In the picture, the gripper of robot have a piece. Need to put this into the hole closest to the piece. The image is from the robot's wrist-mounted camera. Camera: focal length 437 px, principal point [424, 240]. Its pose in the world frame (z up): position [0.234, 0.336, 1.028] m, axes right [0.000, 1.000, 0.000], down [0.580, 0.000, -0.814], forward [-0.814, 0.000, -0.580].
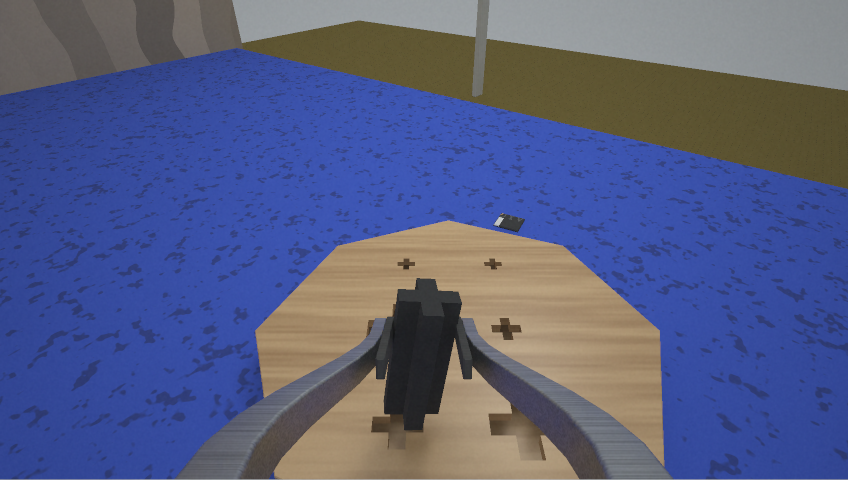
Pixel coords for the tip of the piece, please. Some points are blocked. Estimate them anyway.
[410, 407]
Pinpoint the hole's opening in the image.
[397, 424]
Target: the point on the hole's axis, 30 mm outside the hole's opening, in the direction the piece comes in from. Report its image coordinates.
[394, 375]
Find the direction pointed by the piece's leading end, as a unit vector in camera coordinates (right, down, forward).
[-0.13, 0.87, 0.47]
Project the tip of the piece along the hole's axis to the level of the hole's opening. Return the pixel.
[411, 425]
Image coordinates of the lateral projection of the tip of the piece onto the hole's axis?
[396, 405]
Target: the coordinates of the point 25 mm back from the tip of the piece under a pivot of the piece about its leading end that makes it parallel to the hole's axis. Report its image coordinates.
[409, 363]
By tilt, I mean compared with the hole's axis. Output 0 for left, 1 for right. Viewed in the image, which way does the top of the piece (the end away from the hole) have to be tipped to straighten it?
0
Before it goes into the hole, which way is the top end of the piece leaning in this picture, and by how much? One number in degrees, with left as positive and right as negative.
-8°
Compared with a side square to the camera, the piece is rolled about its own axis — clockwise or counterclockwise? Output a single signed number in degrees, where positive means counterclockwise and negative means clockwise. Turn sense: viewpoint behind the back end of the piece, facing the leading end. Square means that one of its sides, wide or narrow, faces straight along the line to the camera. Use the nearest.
13
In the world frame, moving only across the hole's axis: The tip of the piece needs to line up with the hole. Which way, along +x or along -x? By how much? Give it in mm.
0.5 mm -x
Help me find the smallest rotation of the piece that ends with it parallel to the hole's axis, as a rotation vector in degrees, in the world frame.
[8, 7, 0]
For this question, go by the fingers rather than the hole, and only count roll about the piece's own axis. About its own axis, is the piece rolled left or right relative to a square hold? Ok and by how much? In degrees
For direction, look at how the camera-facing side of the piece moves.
7° right
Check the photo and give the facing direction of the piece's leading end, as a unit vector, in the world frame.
[0.13, -0.13, -0.98]
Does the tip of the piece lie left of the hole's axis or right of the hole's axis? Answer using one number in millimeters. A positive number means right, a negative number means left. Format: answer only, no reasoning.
5.2
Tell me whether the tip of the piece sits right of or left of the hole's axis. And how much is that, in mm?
5.2 mm right
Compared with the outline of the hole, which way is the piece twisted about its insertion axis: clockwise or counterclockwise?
It's twisted counterclockwise.
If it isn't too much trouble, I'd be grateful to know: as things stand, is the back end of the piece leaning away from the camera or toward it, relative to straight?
Away
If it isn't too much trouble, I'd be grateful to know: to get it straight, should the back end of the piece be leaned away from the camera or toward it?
Toward
